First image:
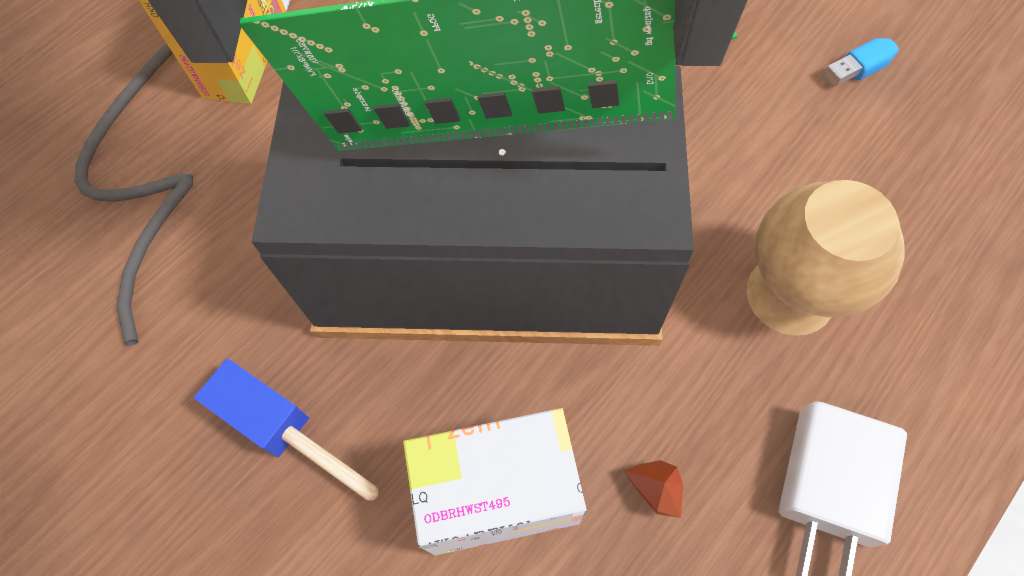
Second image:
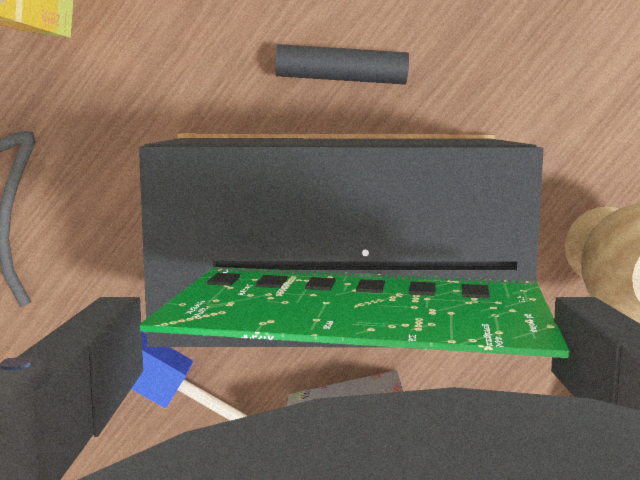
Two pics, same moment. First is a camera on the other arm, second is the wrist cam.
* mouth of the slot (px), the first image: (501, 164)
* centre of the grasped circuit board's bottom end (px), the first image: (499, 133)
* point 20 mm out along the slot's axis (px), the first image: (498, 123)
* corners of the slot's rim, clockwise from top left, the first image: (345, 158), (661, 162), (661, 170), (343, 166)
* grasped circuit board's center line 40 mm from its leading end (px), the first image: (460, 36)
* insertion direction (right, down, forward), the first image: [0.03, 0.40, 0.92]
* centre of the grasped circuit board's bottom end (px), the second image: (368, 276)
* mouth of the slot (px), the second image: (365, 265)
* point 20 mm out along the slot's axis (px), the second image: (369, 280)
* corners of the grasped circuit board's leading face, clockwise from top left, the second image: (221, 267), (527, 280), (527, 285), (221, 272)
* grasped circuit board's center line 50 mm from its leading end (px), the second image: (344, 335)
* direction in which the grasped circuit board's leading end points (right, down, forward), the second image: [0.18, -0.20, 0.96]
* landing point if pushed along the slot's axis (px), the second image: (365, 264)
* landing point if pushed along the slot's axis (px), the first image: (501, 164)
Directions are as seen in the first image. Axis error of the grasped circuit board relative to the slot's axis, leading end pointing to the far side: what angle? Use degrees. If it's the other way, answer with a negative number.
+1.1
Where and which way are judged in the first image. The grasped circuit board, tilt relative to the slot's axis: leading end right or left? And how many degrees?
right, 10.4°
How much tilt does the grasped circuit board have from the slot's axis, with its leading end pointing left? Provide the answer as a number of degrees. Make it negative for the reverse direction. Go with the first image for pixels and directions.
-10.4
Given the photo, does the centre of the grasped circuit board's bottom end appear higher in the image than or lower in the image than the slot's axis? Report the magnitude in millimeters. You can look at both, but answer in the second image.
higher, 0.2 mm
